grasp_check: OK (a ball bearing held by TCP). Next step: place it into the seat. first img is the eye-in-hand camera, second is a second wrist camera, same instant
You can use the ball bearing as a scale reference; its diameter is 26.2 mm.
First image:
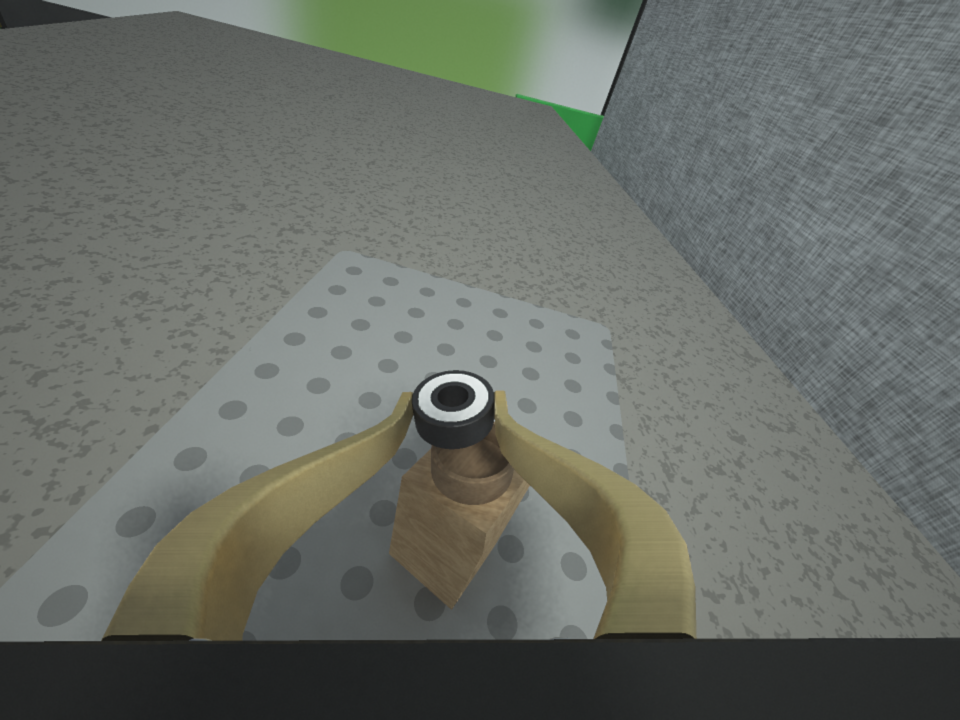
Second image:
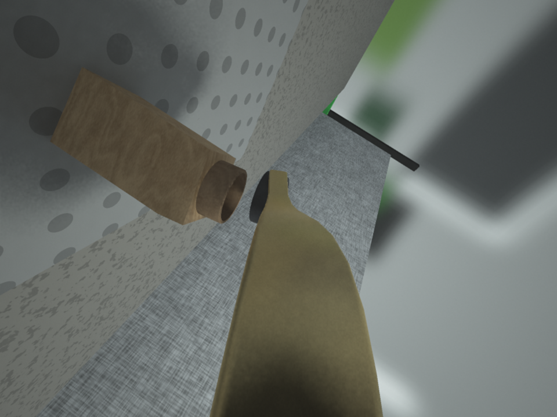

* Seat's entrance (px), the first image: (474, 446)
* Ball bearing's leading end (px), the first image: (454, 418)
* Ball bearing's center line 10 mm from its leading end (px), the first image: (453, 396)
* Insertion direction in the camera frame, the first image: [-0.08, 0.79, 0.60]
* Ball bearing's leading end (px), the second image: (260, 196)
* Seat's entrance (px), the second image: (234, 197)
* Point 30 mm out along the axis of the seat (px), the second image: (287, 220)
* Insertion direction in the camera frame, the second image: [-0.91, -0.40, 0.07]
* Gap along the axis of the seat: 13.2 mm
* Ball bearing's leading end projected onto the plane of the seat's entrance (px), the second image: (236, 185)
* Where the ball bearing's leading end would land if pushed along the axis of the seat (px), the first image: (453, 444)
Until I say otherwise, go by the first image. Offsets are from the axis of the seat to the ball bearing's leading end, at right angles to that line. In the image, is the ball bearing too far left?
Yes
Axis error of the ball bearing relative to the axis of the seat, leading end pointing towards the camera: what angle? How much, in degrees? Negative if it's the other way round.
-1
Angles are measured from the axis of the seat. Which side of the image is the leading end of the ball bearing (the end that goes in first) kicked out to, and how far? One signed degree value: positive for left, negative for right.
-6°
